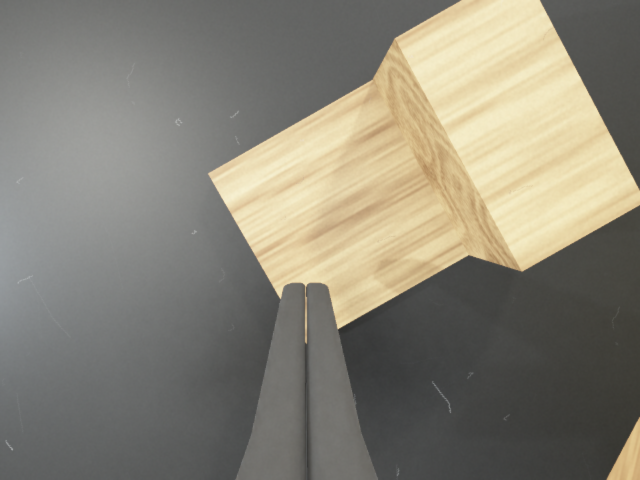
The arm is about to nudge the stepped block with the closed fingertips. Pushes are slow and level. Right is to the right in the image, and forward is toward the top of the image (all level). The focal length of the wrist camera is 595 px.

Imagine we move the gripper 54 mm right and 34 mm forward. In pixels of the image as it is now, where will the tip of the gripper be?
[536, 146]

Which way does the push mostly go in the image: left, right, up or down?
right

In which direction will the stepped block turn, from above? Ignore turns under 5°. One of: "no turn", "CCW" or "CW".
CCW

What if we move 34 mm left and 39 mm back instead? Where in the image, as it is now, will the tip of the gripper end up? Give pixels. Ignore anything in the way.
[162, 456]

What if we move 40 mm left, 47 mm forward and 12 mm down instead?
[143, 96]
